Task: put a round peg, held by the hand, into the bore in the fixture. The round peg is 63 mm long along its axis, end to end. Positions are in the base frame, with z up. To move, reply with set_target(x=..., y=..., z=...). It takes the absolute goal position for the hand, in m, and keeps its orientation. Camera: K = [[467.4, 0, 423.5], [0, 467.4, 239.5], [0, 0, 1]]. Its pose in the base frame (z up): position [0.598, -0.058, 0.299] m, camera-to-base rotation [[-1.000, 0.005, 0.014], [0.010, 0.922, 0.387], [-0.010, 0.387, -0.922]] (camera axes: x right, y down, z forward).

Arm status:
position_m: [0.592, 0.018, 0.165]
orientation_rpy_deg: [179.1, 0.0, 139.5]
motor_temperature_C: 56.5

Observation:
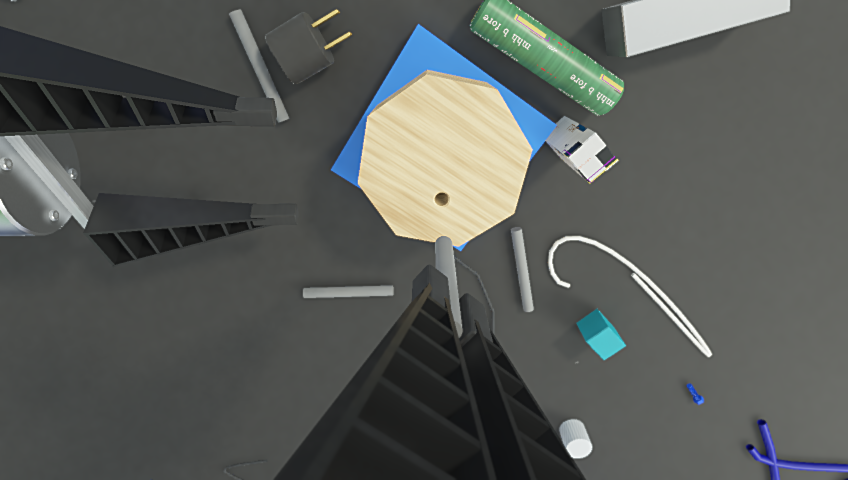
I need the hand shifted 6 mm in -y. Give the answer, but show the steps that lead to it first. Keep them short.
Now at [0.592, 0.018, 0.165]
Move by [0.000, -0.006, 0.000]
x: 0.592 + 0.000 = 0.592
y: 0.018 - 0.006 = 0.012
z: 0.165 + 0.000 = 0.165
Answer: set_target(x=0.592, y=0.012, z=0.165)
